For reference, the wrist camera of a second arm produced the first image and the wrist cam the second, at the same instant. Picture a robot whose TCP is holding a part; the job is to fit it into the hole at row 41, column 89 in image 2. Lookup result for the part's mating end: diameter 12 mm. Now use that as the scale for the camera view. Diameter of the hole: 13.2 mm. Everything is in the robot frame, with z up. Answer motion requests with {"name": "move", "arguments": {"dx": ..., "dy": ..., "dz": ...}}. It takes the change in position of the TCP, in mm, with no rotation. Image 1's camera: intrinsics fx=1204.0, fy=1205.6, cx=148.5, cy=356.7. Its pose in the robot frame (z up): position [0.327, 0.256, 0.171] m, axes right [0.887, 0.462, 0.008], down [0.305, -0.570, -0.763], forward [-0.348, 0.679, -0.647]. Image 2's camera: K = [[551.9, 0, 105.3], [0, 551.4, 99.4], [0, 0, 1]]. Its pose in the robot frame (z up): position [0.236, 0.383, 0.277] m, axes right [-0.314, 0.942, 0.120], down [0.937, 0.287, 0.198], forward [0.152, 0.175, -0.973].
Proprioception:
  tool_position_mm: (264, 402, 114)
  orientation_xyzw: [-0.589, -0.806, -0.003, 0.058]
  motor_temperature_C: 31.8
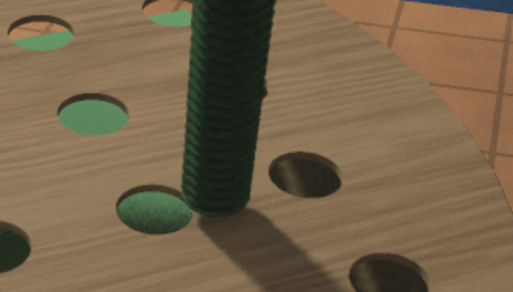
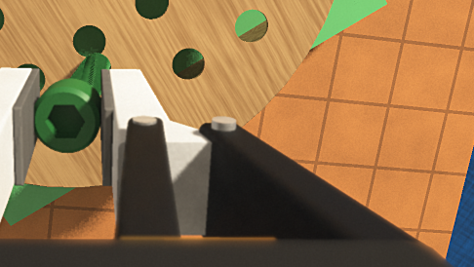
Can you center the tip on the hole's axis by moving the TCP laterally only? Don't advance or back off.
{"name": "move", "arguments": {"dx": -8, "dy": -6, "dz": 0}}
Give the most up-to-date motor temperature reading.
31.8 C
